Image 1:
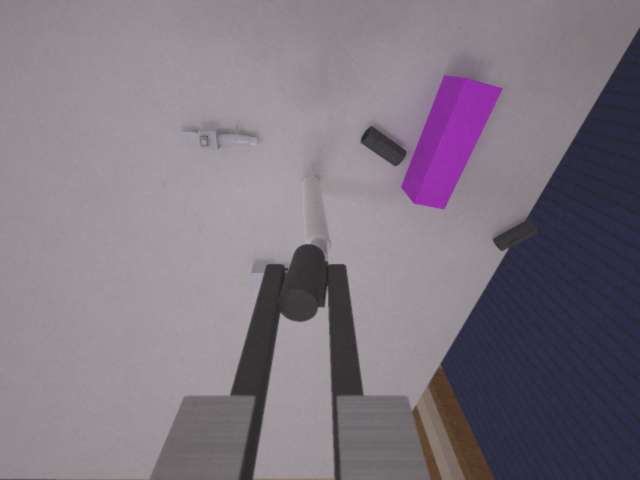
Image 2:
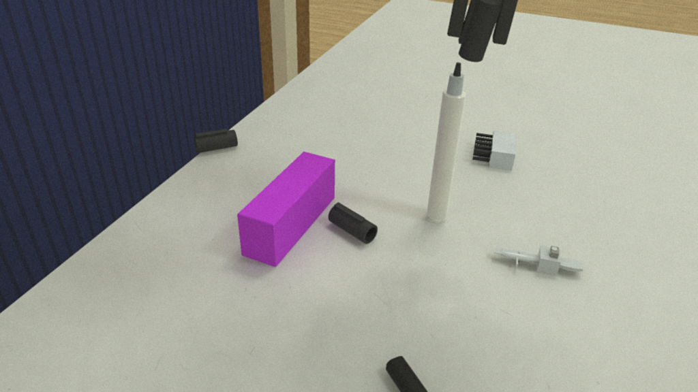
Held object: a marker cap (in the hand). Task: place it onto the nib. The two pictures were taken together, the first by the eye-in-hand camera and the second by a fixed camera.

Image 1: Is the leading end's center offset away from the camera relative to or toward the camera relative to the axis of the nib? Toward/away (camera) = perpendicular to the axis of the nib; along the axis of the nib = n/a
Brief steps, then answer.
Image 1: leading end at (309, 257), nib at (320, 266)
Image 2: leading end at (470, 56), nib at (458, 63)
Let g be the gap along the axis, d the offset away from image 1's camera, and s the offset to the right in image 1
s ≈ -5.6 mm
In image 1 it looks -5.0 mm out along the axis: 0.6 g + 0.8 d + 0.02 s = -5.0
In image 2 it looks 5.0 mm out along the axis: 0.94 g + 0.35 d - 0.03 s = 5.0
Solving: g = 10.3 mm, d = -13.8 mm
Answer: Toward
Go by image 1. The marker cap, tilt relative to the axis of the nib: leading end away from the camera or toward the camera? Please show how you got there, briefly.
Leading end at (309, 257)
30 mm back along its center line: (300, 294)
If it were straight, that would be at (311, 299)
The difference has a component of 5.0 px toward the camera
At about 1.85 px/mm, that's 5.0 / 1.85 = 2.7 mm
Its tail end leans asin(2.7 / 30) = 5° that way, so its leading end points away from the camera
Answer: Away
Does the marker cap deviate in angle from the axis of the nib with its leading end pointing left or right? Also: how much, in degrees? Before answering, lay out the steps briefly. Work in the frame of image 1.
Leading end at (309, 257)
30 mm back along its center line: (300, 294)
If it were straight, that would be at (311, 299)
The difference has a component of 11.0 px left
At about 2.45 px/mm, that's 11.0 / 2.45 = 4.5 mm
Its tail end leans asin(4.5 / 30) = 9° that way, so its leading end points right
Answer: Right, 9 degrees
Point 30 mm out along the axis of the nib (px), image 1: (325, 305)
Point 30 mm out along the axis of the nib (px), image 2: (465, 17)
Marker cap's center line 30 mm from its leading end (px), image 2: (485, 10)
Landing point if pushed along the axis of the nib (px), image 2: (468, 71)
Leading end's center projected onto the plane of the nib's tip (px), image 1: (308, 246)
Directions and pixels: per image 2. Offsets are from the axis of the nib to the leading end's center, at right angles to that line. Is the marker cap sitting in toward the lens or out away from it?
in
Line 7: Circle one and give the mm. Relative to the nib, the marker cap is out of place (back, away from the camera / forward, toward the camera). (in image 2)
Forward, toward the camera, 13.2 mm
